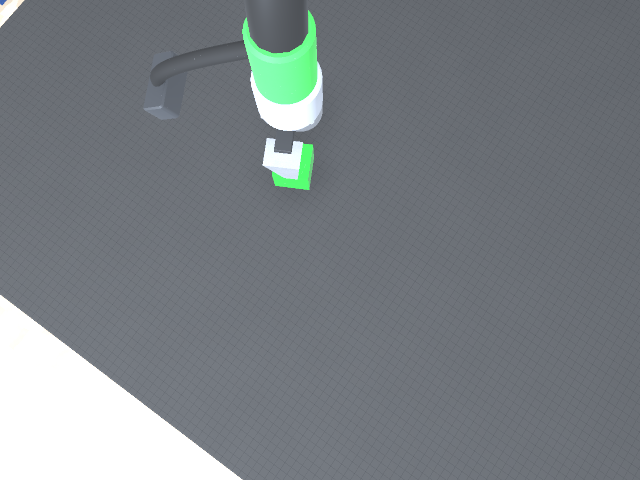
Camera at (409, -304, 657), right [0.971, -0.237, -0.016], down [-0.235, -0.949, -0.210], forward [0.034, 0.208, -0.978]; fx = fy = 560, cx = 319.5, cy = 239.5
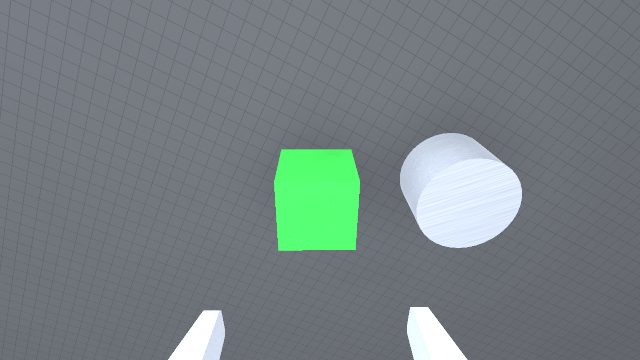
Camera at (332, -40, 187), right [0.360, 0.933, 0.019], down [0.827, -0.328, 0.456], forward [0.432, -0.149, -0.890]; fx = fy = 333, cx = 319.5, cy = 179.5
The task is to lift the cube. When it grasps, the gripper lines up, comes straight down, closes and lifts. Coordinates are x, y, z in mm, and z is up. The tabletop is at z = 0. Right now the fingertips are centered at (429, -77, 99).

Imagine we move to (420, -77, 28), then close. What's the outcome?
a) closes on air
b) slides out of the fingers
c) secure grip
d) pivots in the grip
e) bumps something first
c

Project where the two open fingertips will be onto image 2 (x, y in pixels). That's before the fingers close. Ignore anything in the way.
(246, 203) and (372, 202)

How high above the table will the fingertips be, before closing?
28 mm
